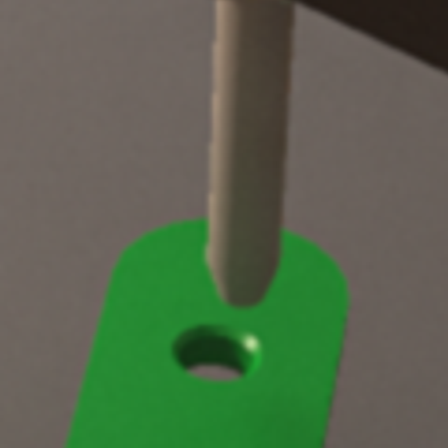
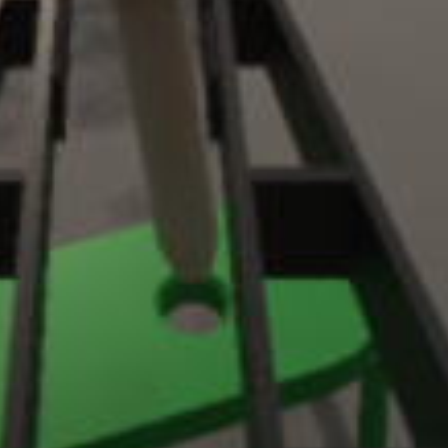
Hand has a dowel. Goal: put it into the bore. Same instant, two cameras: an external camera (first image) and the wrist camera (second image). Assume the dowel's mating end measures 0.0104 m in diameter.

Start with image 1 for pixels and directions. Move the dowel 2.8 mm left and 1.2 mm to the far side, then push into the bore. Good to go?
No. Swing the dowel's tail end 2.5 degrees right and 5.4 degrees to the far side, pivoting on its tip. Then make that move, and push it straight in.
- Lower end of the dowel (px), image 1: (242, 292)
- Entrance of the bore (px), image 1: (216, 352)
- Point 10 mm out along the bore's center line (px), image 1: (222, 297)
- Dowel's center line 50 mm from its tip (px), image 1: (255, 11)
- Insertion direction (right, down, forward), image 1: [-0.03, 0.72, 0.70]
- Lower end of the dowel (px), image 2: (192, 264)
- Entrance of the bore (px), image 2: (193, 302)
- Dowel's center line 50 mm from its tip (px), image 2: (150, 14)
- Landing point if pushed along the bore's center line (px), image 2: (194, 318)
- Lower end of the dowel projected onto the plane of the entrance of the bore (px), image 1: (235, 359)
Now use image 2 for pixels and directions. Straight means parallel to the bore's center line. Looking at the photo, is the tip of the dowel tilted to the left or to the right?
To the right.
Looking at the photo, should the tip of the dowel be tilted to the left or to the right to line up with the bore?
To the left.
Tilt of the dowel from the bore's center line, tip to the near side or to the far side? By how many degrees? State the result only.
Near side, 0.2 degrees
